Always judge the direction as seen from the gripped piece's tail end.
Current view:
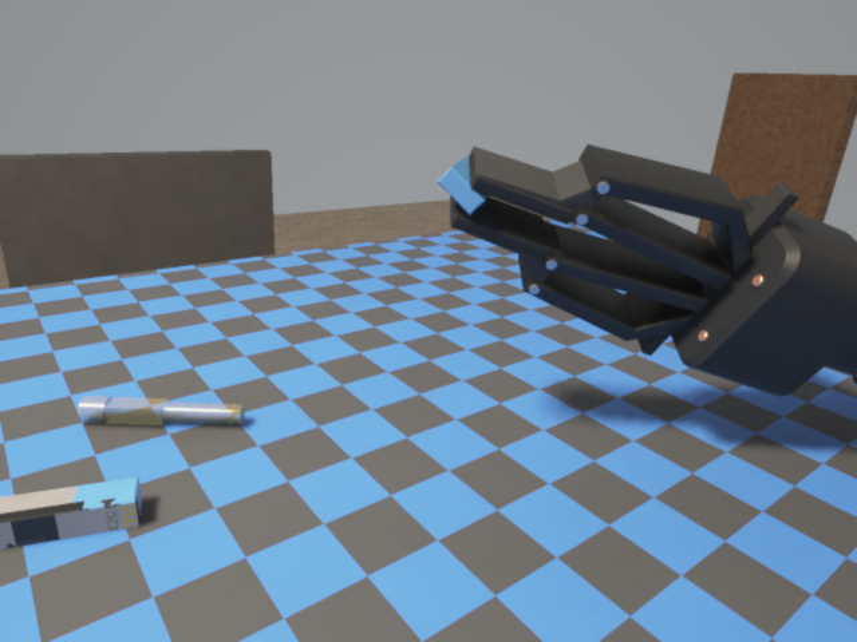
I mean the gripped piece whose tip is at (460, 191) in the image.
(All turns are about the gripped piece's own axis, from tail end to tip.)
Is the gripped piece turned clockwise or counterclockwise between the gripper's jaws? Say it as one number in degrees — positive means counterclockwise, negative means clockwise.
+16
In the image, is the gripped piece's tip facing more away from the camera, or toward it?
Toward
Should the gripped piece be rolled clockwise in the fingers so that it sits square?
Yes
